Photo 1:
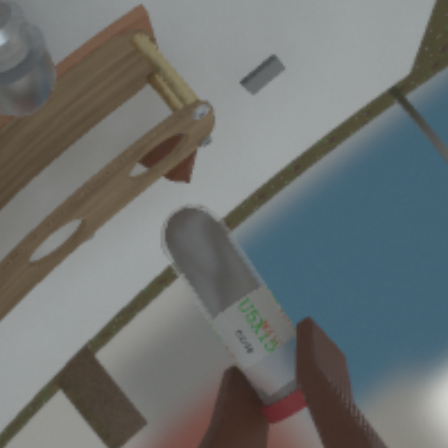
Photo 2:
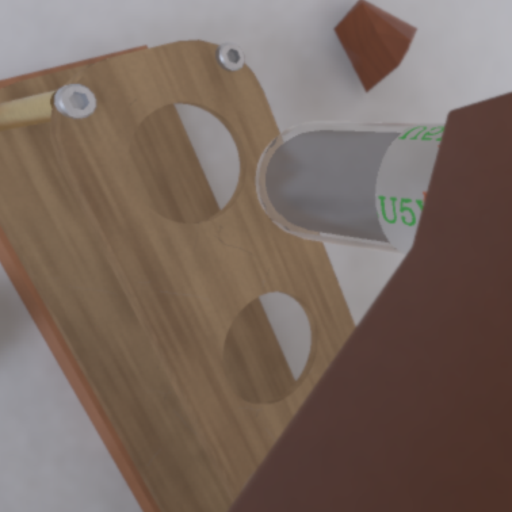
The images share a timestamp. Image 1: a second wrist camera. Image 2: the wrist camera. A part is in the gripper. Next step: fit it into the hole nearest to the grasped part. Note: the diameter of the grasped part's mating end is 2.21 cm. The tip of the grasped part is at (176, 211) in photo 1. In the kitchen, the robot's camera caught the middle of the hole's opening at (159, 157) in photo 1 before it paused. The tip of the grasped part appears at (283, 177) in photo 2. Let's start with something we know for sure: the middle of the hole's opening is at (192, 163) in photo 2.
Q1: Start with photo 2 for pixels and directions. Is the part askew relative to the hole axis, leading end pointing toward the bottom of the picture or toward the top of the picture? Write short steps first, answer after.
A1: Leading end at (283, 177)
30 mm back along its center line: (395, 187)
If it were straight, that would be at (400, 168)
The difference has a component of 18.8 px toward the bottom of the picture
At about 5.84 px/mm, that's 18.8 / 5.84 = 3.2 mm
Its back end leans asin(3.2 / 30) = 6° that way, so its leading end points toward the top of the picture
Answer: up
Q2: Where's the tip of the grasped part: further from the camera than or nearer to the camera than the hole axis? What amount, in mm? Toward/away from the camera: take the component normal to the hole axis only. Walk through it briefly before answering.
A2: Photo 2: leading end at (283, 177), hole at (192, 163)
Photo 1: leading end at (176, 211), hole at (159, 157)
Let g be the gap along the axis, d the offset away from photo 2's camera, and s the offset downward in photo 2
s ≈ 4.4 mm
In photo 2 it looks 15.1 mm out along the axis: 0.53 g + 0.85 d - 0.02 s = 15.1
In photo 1 it looks 17.7 mm out along the axis: 0.96 g + 0.27 d - 0.1 s = 17.7
Solving: g = 16.8 mm, d = 7.4 mm
Answer: further, 7.4 mm
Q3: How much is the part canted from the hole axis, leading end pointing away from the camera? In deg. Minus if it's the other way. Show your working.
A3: If it were straight, the part would be seen about 38° from end-on
It's seen about 36° from end-on
Its back end leans 38 - 36 = 2° nearer to the camera, so its leading end points further from the camera
Answer: 2
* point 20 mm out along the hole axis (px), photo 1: (196, 203)
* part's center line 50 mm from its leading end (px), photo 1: (259, 336)
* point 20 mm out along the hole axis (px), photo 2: (258, 156)
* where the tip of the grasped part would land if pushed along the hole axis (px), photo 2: (229, 181)
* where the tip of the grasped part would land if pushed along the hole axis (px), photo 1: (146, 173)
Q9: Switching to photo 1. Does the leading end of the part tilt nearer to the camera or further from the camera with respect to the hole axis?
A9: further
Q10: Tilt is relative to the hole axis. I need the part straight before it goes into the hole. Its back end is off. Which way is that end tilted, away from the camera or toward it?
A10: Toward the camera.
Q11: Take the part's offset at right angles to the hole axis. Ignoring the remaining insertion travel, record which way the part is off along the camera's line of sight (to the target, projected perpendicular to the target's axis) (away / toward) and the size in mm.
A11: Away, 5.5 mm
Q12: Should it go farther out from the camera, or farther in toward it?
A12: Farther in toward the camera, 5.5 mm.
